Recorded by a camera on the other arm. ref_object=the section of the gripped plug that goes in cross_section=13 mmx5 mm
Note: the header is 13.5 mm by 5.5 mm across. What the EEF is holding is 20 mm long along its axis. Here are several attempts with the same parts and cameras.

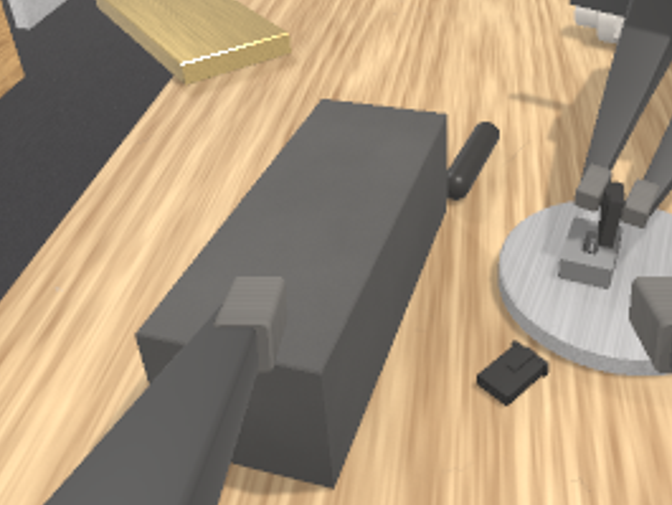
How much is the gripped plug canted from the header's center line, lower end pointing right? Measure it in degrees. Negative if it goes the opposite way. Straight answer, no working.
-5
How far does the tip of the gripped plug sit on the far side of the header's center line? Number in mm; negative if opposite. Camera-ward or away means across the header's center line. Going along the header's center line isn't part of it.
3
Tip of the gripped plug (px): (605, 237)
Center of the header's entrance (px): (592, 242)
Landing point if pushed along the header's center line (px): (604, 239)
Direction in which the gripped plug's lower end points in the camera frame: [-0.08, 0.87, 0.48]

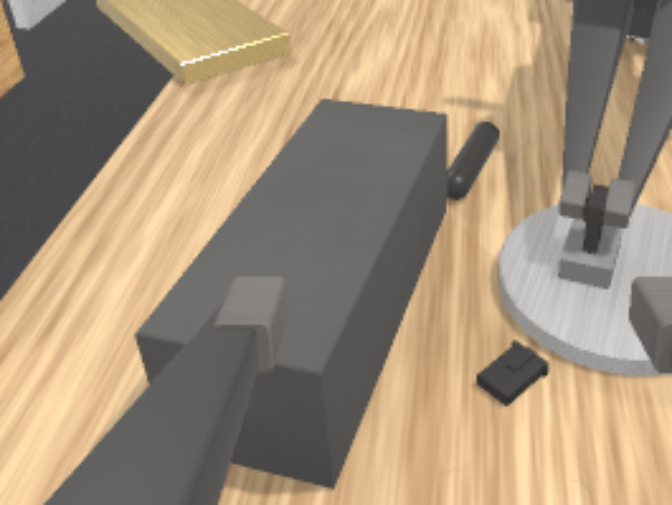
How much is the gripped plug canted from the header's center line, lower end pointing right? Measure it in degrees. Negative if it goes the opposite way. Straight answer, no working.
0
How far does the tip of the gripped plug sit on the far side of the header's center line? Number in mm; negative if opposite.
0
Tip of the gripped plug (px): (592, 241)
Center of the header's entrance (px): (592, 242)
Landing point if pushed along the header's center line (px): (592, 242)
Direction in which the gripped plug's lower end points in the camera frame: [0.02, 0.85, 0.53]

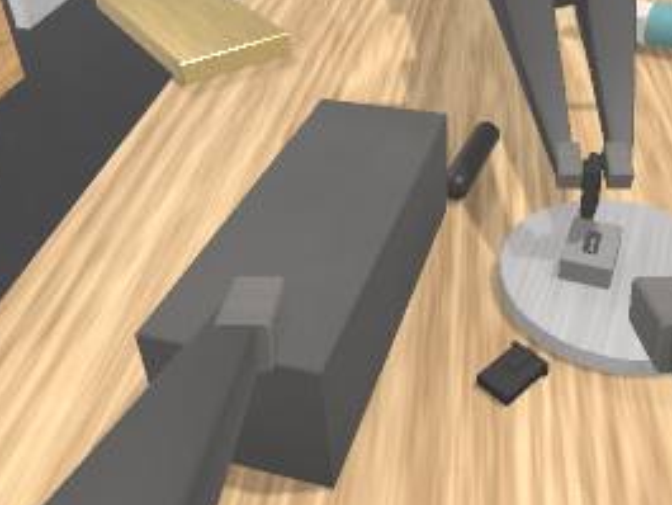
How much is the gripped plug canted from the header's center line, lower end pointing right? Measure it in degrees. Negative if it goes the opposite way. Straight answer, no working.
1
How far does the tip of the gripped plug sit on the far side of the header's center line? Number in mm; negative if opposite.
5
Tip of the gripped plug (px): (589, 210)
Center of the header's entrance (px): (592, 242)
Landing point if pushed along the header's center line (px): (586, 233)
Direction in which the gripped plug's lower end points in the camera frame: [0.03, 0.87, 0.49]

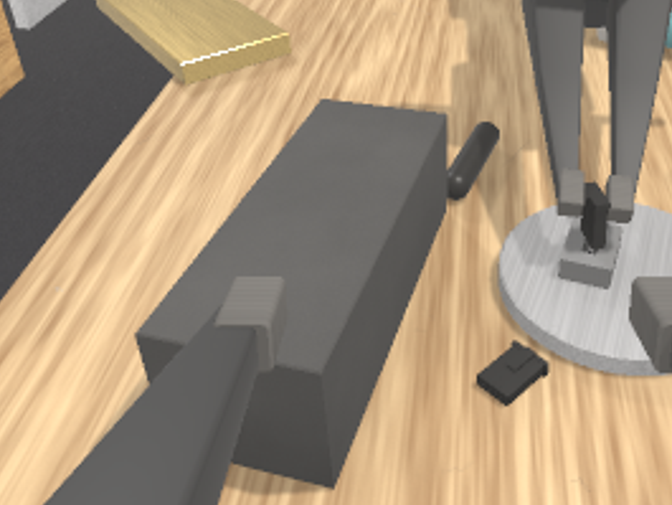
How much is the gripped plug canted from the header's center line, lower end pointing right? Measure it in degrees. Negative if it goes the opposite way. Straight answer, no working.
3
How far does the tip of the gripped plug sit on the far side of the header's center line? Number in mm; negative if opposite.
0
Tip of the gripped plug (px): (592, 239)
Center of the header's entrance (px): (592, 242)
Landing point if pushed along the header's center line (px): (592, 241)
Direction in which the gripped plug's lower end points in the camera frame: [0.07, 0.86, 0.51]
